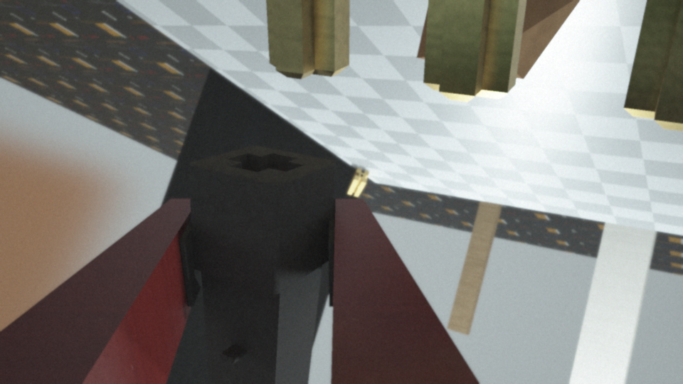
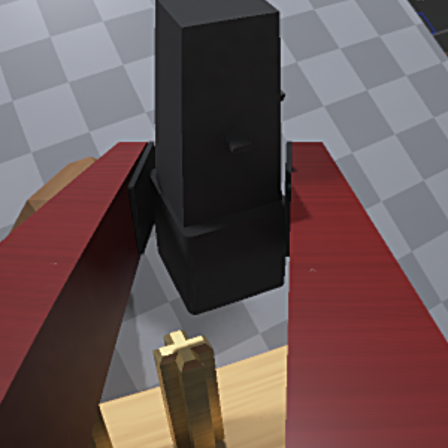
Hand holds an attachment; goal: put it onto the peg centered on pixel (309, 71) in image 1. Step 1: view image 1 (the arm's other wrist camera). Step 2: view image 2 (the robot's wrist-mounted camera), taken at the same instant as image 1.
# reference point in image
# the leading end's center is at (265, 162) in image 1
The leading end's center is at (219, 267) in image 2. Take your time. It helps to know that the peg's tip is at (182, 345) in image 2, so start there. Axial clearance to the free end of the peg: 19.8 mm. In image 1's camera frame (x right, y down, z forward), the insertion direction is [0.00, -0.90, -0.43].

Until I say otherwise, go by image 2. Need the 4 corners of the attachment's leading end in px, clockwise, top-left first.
(155, 248), (244, 223), (287, 285), (190, 317)
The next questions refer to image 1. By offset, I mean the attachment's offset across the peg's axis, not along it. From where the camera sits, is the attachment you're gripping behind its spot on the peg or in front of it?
Behind
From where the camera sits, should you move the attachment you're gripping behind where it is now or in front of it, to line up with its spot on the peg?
In front
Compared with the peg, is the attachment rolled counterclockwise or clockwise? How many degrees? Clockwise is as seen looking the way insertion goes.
Counterclockwise, 1.3°
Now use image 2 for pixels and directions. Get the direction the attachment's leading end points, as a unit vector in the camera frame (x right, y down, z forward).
[-0.06, 0.83, 0.55]
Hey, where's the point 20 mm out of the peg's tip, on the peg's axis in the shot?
(172, 279)
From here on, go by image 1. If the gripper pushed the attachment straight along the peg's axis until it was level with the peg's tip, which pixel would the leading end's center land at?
(259, 65)
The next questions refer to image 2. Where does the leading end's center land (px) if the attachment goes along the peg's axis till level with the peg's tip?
(225, 332)
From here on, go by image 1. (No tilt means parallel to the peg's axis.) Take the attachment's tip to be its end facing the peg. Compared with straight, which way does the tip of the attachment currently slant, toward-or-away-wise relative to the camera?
Away from the camera
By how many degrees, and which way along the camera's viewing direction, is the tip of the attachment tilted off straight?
7.9° away from the camera
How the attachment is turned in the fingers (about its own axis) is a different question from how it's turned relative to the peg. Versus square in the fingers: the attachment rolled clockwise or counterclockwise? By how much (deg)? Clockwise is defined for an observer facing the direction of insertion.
Counterclockwise, 28.4°
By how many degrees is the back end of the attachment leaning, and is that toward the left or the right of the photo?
4.4°, toward the left.
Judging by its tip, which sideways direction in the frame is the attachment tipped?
Right
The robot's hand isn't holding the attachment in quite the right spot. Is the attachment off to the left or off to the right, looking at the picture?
It's off to the left.
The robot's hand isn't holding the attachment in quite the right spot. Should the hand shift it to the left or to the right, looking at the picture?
It should shift it to the right.
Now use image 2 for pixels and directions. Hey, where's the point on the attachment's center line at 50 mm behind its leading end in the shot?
(215, 62)
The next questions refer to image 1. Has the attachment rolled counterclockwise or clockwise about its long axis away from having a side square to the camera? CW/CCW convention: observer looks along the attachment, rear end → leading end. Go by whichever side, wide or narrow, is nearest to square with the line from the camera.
Counterclockwise
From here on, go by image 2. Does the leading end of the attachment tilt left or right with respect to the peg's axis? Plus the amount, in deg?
Left, 1.8°
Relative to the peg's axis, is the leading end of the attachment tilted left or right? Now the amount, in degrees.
Left, 1.8°
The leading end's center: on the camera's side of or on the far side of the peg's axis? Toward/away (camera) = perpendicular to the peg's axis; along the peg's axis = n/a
Far side
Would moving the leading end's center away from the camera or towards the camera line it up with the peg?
Towards
